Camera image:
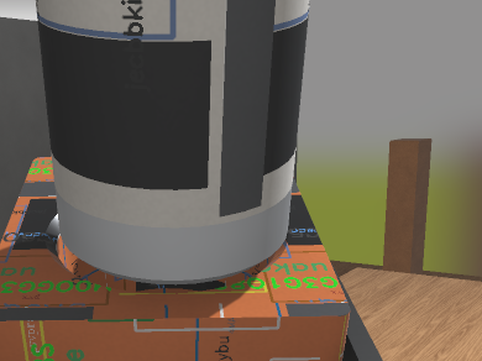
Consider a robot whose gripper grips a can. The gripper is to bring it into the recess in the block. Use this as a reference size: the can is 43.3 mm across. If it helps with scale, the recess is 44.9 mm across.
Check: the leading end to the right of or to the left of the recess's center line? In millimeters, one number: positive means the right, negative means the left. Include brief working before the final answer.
Leading end at (173, 231), recess at (166, 229)
Gap along the axis ≈ 2.8 mm
Pushed straight in, it lands at (173, 244)
Its miss has a component of 7.0 px to the right
Scale that way ≈ 5.02 px/mm
Offset = 7.0 / 5.02 = 1.4 mm
Answer: +1.4
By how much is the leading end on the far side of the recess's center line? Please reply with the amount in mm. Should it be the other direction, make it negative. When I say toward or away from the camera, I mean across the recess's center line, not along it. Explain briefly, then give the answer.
Leading end at (173, 231), recess at (166, 229)
Gap along the axis ≈ 2.8 mm
Pushed straight in, it lands at (173, 244)
Its miss has a component of 14.9 px nearer to the camera
Scale that way ≈ 2.34 px/mm
Offset = 14.9 / 2.34 = 6.4 mm
Answer: -6.4
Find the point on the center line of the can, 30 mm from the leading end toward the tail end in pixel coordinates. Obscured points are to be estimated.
(172, 73)
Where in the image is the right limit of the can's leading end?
(275, 230)
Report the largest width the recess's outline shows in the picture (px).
222 px
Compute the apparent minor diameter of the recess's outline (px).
102 px
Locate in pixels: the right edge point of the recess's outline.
(276, 228)
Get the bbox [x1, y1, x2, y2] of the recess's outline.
[55, 185, 277, 287]
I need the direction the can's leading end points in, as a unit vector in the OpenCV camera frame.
[0.01, 0.84, 0.54]
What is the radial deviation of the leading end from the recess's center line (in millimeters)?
6.5 mm
